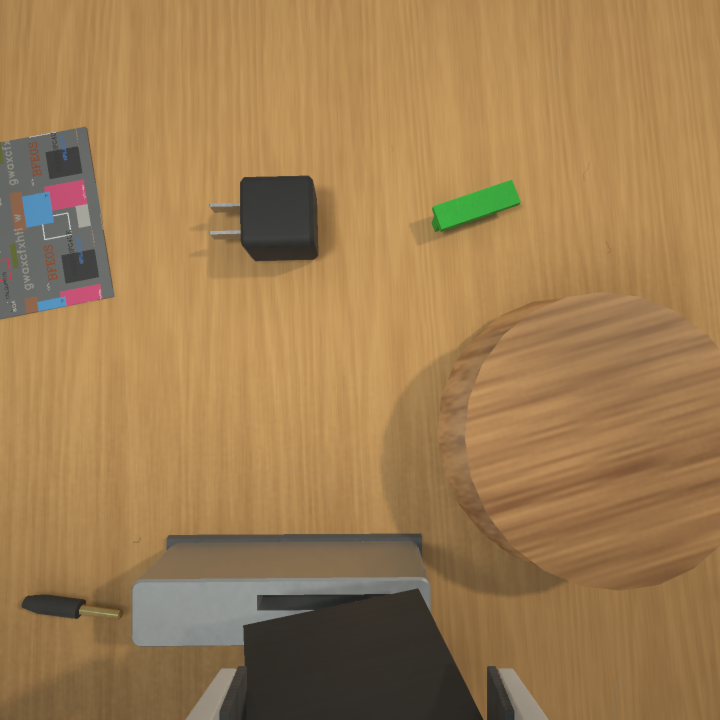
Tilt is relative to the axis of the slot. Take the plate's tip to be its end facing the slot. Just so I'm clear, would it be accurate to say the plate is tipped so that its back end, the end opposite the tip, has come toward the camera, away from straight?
No
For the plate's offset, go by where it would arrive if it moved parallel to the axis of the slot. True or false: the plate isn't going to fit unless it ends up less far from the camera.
False
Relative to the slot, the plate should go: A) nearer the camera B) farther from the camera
B
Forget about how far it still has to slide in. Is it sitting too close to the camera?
Yes
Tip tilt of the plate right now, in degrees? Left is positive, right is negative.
+17°
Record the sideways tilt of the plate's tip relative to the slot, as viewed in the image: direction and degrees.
Left, 17°
